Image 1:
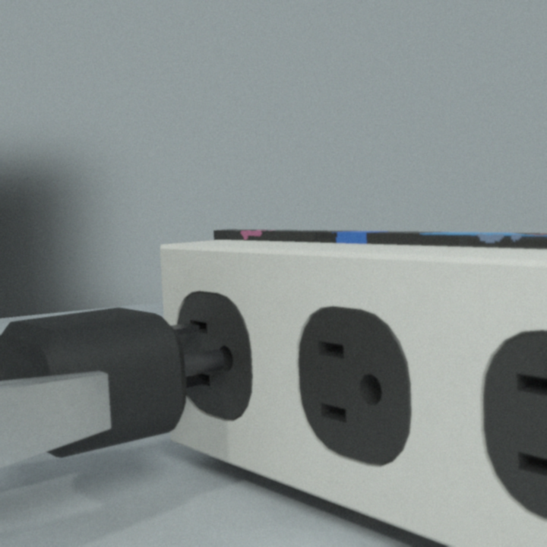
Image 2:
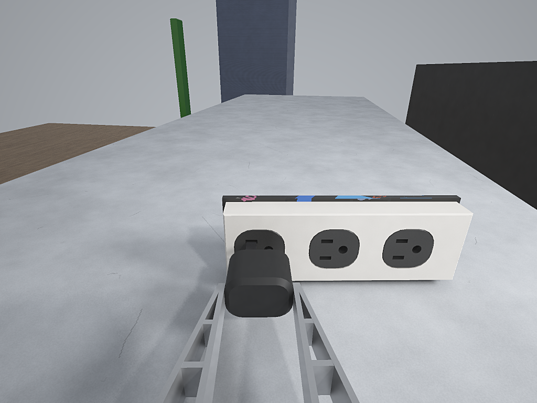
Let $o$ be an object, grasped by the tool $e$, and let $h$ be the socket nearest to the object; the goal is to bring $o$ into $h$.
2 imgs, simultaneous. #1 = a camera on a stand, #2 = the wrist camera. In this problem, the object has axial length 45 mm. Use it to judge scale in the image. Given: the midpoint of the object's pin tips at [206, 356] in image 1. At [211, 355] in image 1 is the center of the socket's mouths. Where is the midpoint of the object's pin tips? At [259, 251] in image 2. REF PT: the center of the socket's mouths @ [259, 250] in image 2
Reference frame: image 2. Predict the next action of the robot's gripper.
It's lined up and straight, so guide it straight in.
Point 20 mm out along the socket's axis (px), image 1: [136, 368]
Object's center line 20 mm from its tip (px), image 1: [131, 369]
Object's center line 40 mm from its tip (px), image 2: [259, 294]
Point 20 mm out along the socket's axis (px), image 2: [259, 269]
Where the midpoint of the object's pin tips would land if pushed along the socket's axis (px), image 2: [259, 250]
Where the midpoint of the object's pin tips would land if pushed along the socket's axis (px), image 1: [211, 355]
